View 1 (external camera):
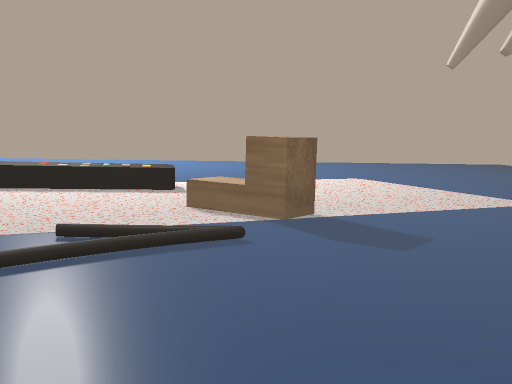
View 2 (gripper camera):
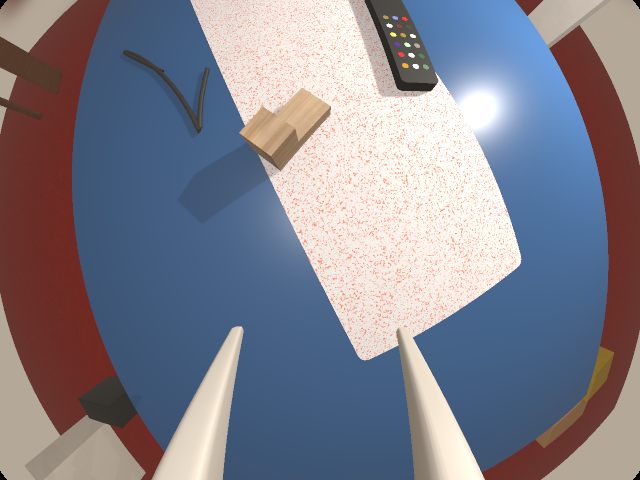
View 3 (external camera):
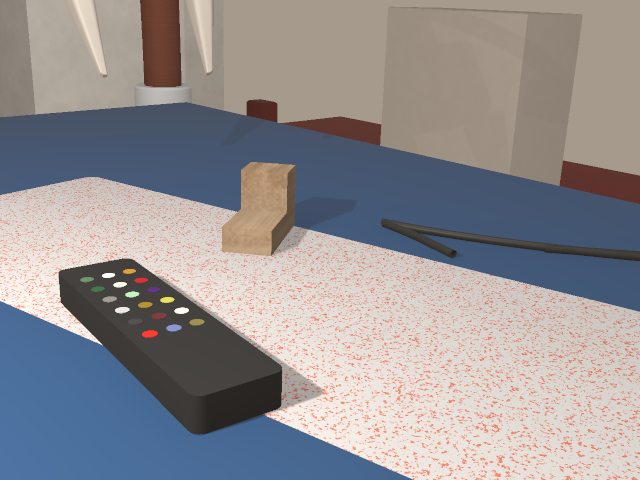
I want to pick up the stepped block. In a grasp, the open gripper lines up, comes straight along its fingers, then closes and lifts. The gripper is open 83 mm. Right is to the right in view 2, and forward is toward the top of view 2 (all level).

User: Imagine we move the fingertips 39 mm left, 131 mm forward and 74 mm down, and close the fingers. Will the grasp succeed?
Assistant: Yes.
